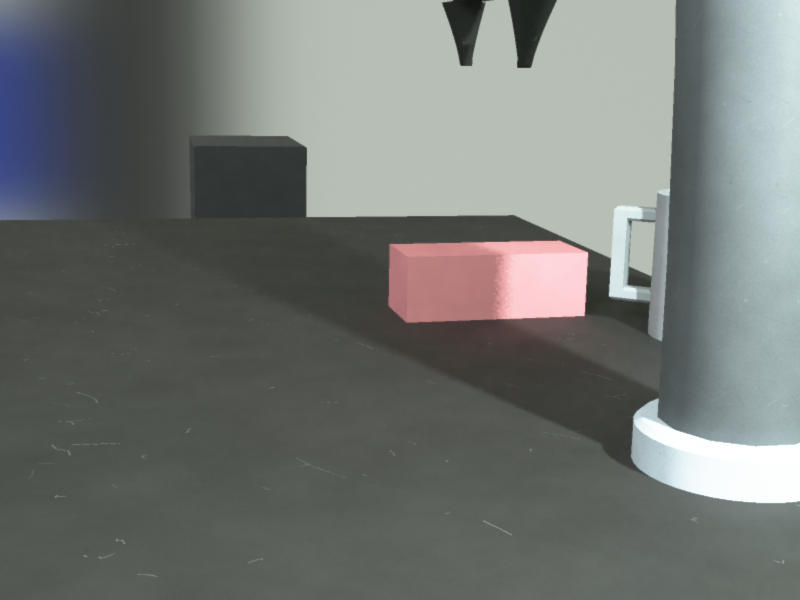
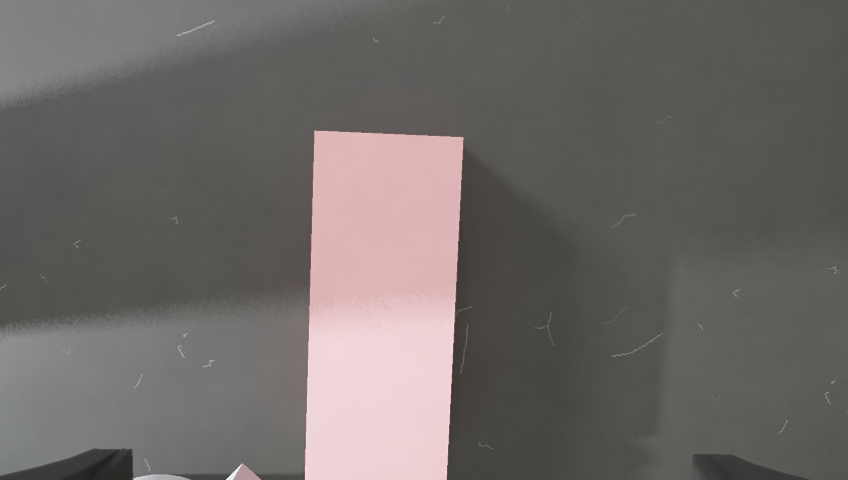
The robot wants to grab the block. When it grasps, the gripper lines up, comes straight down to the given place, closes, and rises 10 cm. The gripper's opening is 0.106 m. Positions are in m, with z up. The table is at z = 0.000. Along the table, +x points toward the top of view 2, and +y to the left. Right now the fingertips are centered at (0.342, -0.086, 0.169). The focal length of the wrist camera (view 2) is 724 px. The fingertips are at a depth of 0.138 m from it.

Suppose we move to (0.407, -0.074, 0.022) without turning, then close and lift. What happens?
It's held firmly, and lifts cleanly.
